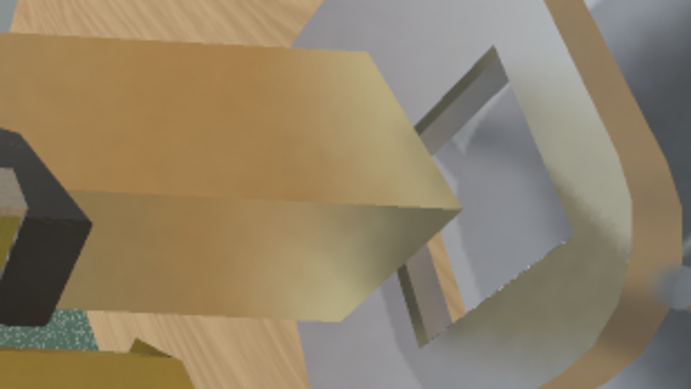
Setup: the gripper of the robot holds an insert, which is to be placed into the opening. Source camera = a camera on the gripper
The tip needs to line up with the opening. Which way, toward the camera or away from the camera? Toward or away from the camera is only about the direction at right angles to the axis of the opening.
toward
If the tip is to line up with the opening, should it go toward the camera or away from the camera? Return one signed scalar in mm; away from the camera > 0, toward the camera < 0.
-9.5
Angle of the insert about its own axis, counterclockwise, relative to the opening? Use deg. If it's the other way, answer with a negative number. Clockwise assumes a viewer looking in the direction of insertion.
3.4
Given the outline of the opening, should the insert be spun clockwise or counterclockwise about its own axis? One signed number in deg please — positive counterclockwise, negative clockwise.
-3.4
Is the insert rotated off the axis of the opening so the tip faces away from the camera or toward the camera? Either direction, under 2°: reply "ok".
away
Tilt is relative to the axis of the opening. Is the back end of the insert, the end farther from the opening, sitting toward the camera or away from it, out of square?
Toward the camera
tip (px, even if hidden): [359, 188]
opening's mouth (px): [455, 199]
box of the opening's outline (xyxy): [373, 54, 565, 340]
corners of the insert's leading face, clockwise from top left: [372, 60], [462, 208], [346, 314], [278, 173]
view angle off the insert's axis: 54.0°
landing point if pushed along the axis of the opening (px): [413, 196]
